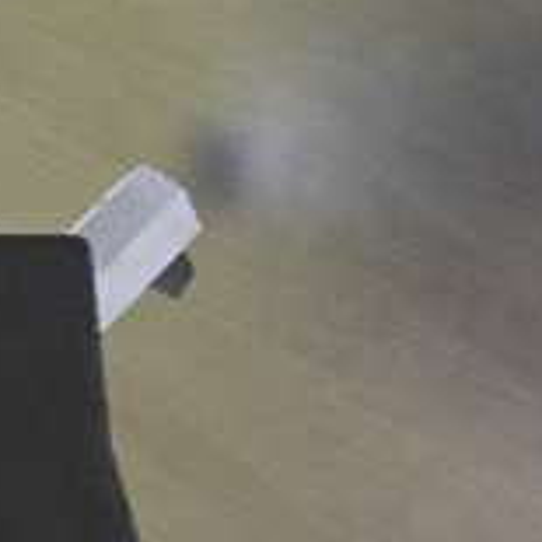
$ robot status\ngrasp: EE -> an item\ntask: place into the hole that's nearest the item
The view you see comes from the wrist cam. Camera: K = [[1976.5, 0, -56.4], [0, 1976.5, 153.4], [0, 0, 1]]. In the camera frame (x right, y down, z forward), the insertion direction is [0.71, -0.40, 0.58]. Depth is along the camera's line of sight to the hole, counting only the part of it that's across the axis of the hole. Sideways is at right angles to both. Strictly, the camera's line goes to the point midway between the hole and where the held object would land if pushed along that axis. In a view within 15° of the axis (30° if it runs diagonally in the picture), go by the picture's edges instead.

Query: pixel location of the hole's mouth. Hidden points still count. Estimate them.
x=156, y=256

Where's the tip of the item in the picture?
x=164, y=200

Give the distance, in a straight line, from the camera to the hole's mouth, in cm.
14.2 cm

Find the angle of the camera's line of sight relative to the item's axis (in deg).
59°

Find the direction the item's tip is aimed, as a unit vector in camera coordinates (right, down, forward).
[0.66, -0.60, 0.45]

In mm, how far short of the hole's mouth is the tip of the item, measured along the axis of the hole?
2.7 mm

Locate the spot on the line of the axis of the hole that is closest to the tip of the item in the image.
x=131, y=272

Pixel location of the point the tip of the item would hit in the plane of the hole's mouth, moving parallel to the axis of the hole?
x=190, y=184

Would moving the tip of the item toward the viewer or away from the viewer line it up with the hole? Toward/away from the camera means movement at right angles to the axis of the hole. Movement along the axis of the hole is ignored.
Away

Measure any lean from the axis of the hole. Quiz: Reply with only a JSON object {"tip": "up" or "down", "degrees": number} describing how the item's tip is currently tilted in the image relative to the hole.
{"tip": "up", "degrees": 11}

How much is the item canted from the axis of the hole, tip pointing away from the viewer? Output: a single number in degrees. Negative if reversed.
-9

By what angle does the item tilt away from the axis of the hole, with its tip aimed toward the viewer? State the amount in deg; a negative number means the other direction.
9

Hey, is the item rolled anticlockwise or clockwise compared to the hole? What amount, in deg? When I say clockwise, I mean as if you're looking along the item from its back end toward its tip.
Clockwise, 16°
